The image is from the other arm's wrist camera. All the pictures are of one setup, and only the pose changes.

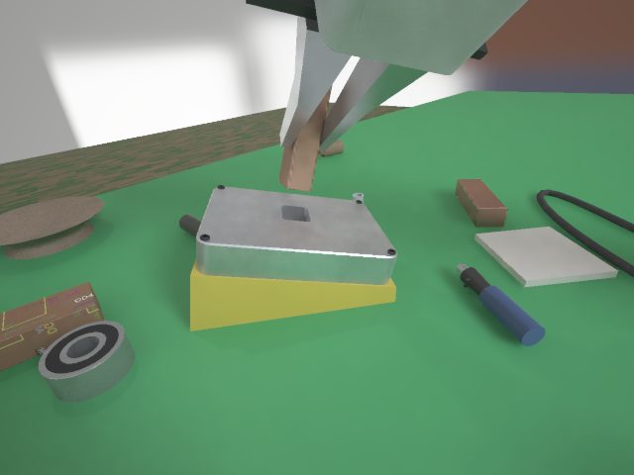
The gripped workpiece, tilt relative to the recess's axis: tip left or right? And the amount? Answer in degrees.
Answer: 2 degrees left

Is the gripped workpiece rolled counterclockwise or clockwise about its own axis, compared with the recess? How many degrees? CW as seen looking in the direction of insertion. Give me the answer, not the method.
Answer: 12 degrees counterclockwise
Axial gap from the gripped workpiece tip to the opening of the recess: 14 mm

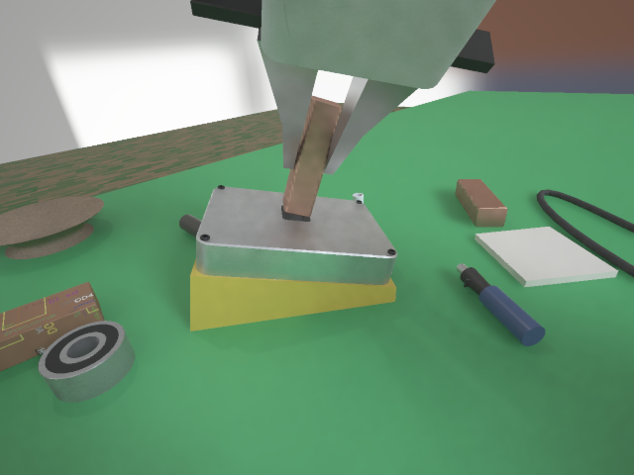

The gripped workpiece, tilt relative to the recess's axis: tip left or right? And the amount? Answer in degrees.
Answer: 6 degrees left

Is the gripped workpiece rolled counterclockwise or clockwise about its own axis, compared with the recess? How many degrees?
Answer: 0 degrees
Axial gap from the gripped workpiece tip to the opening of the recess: 3 mm

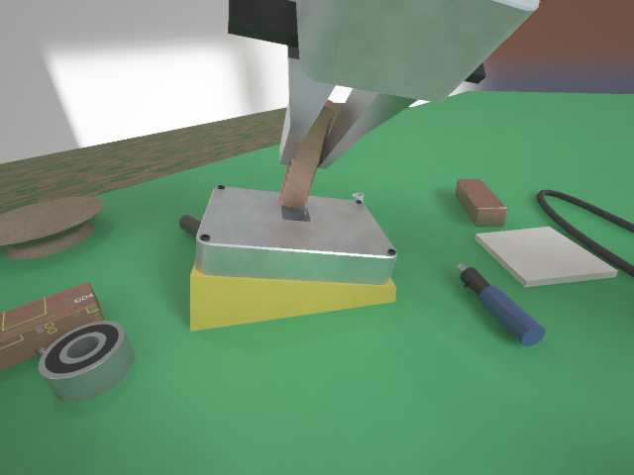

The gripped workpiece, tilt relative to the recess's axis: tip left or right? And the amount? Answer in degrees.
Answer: 7 degrees left

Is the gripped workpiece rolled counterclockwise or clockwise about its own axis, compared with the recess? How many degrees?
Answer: 4 degrees clockwise
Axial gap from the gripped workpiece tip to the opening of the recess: 2 mm

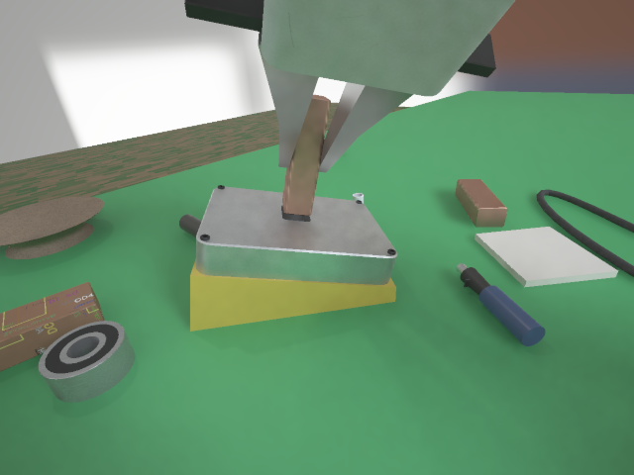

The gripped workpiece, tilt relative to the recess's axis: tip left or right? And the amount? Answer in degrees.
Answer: 0 degrees

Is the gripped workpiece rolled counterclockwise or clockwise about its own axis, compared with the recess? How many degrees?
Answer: 0 degrees
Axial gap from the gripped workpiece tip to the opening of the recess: 4 mm

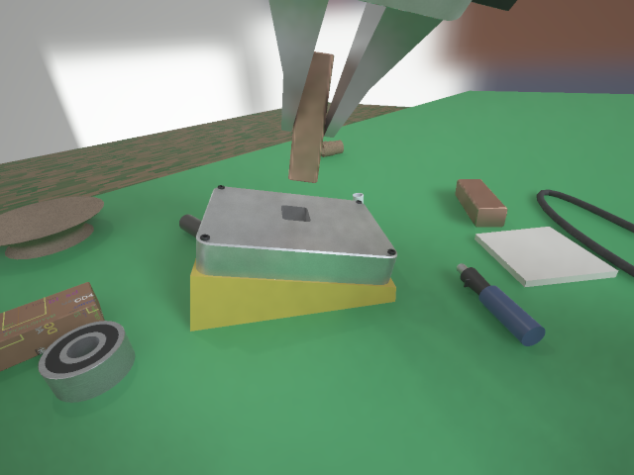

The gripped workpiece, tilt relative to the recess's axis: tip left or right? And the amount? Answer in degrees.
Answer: 2 degrees right

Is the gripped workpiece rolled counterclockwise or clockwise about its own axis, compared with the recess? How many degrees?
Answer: 8 degrees clockwise
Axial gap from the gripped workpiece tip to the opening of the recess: 28 mm

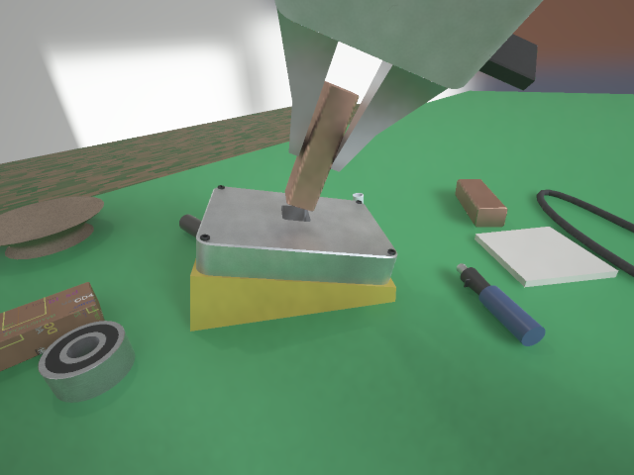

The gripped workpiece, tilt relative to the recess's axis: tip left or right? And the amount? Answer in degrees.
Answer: 11 degrees left

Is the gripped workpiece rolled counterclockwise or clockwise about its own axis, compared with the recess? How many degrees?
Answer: 0 degrees
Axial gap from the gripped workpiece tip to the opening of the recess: 13 mm

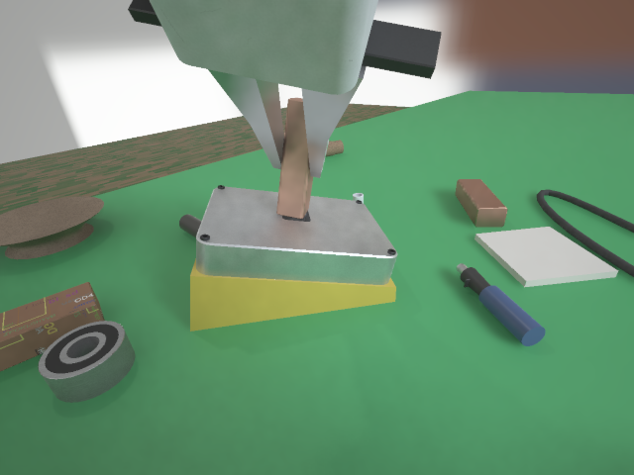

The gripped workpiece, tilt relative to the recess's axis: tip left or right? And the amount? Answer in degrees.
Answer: 1 degree right

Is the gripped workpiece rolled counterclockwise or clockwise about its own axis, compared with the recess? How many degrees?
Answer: 18 degrees clockwise
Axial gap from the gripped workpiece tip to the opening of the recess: 1 mm

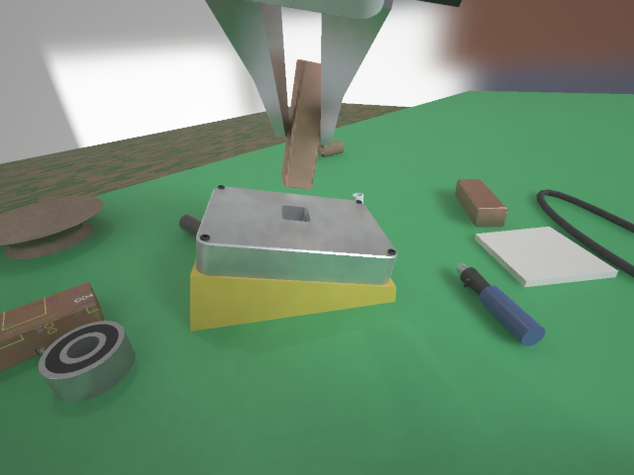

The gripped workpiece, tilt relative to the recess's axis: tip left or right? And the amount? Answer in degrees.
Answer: 1 degree left

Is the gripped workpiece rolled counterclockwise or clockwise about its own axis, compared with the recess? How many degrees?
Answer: 2 degrees counterclockwise
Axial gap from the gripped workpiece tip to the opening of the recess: 22 mm
